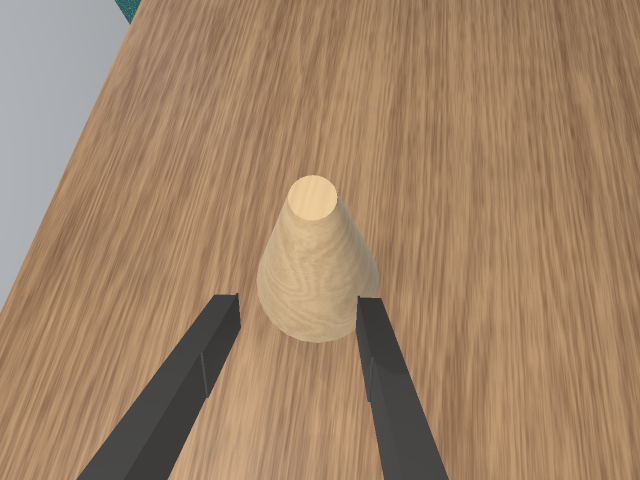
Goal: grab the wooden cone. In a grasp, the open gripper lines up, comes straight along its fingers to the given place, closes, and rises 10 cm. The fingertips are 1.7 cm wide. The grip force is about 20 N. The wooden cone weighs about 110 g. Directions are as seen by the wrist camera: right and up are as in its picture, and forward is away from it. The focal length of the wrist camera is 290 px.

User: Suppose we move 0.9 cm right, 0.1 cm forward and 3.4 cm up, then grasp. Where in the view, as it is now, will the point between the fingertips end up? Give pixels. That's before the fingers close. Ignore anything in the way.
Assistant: [318, 233]

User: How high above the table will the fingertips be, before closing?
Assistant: 5.5 cm

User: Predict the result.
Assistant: It's held firmly, and lifts cleanly.
